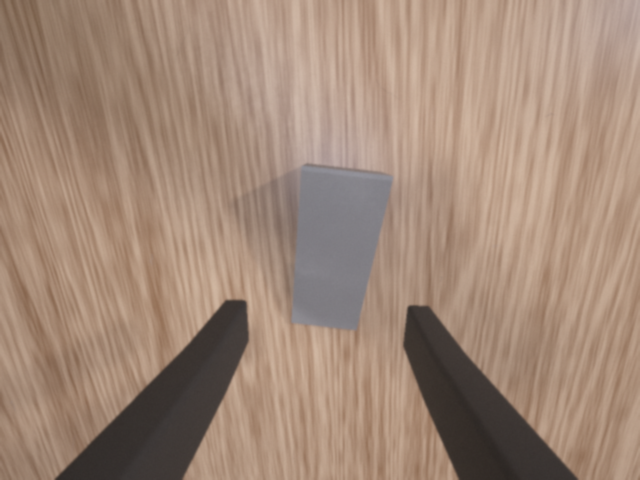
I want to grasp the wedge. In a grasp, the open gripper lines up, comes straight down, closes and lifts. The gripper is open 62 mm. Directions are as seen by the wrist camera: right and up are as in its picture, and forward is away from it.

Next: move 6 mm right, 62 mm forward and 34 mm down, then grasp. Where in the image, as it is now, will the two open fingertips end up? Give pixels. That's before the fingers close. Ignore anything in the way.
[283, 351] and [386, 354]

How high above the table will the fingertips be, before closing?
9 mm

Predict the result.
The fingers miss it, and close on air.
